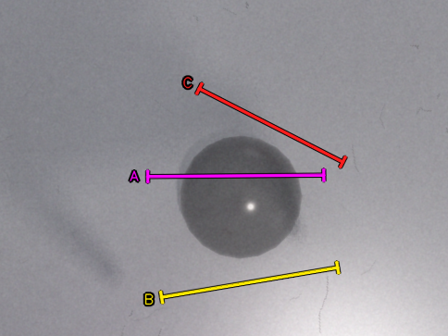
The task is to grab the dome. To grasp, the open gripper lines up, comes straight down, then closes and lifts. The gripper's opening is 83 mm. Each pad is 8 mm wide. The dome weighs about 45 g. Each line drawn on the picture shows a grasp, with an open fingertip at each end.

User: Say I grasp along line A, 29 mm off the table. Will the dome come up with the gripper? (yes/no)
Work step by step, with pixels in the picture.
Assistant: Open fingertips: (147, 176) and (323, 175)
Way in: clear.
The fingers overlap it by 4 mm from their tips.
They meet a corner or a slope.
That's too steep for friction to hold.
Answer: no
